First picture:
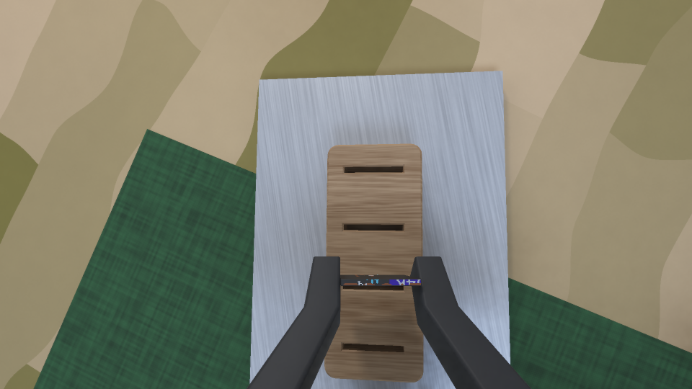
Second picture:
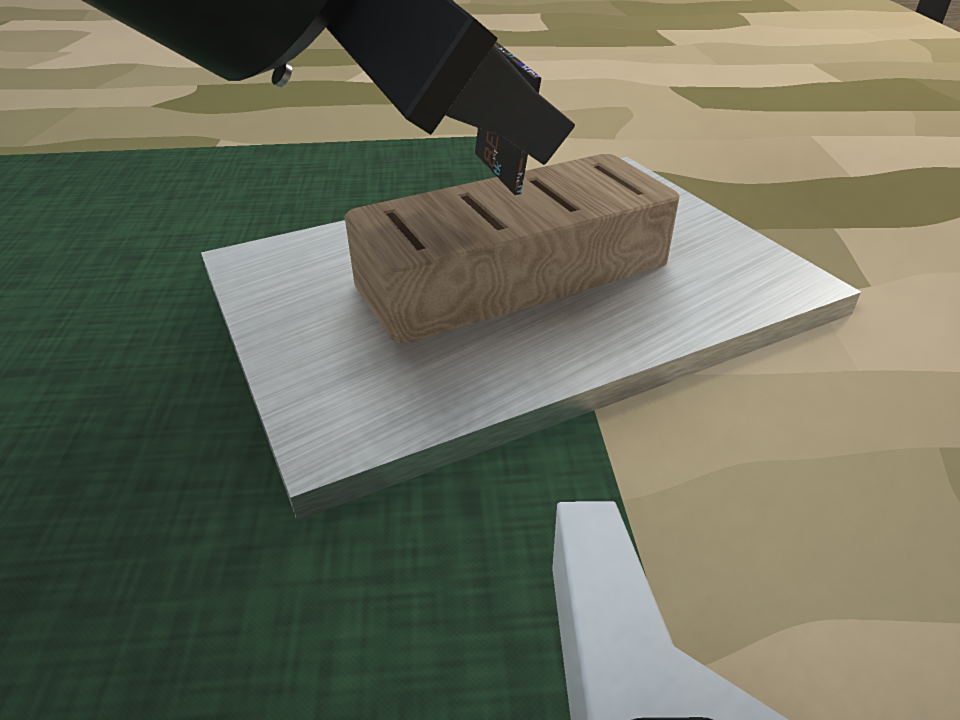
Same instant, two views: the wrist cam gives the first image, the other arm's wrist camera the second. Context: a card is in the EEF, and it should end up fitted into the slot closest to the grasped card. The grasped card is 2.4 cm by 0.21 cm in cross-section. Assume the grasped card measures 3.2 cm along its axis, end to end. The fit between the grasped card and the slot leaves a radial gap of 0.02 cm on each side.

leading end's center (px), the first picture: (371, 277)
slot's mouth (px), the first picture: (373, 287)
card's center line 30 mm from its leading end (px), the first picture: (380, 281)
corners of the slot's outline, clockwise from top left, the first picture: (343, 283), (403, 284), (403, 291), (342, 289)
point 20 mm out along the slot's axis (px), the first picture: (370, 294)
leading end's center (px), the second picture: (497, 173)
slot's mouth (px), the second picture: (482, 210)
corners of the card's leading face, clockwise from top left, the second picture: (474, 154), (481, 153), (521, 194), (514, 195)
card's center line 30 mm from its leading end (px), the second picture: (512, 66)
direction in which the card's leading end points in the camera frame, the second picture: [-0.11, 0.72, 0.69]
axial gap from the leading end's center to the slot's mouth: 10.2 mm
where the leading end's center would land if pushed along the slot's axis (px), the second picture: (496, 206)
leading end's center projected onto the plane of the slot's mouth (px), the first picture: (372, 274)
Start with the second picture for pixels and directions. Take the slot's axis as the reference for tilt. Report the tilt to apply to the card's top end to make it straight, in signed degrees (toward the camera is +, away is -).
-5°
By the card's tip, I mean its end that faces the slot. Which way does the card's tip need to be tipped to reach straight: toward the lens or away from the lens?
Toward the lens, by 5°.
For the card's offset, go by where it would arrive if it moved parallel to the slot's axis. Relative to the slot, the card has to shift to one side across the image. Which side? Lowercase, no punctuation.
left
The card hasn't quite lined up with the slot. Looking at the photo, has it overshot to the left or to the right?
It has overshot to the right.
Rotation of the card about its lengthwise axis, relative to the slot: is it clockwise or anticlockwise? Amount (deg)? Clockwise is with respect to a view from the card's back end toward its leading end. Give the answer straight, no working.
anticlockwise, 1 deg
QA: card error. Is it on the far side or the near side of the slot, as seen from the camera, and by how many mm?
Far side, 2.4 mm
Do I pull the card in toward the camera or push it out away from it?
Pull it in toward the camera, 2.4 mm.
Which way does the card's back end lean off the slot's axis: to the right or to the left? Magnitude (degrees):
right, 7 deg
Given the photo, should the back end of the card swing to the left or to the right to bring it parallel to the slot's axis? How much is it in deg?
left, 7 deg
